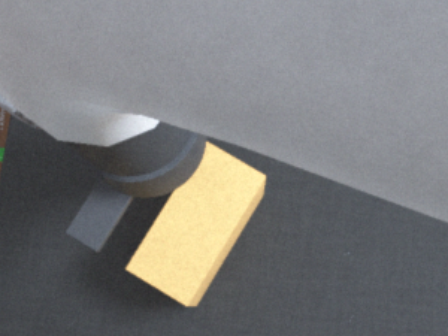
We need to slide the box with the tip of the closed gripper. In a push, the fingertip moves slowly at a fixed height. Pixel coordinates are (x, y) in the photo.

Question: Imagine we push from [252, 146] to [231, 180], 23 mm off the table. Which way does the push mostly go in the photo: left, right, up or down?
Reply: down

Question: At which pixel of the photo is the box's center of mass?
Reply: [200, 228]

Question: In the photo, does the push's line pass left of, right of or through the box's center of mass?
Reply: Through it

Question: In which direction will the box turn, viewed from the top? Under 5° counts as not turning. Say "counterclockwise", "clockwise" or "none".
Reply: none
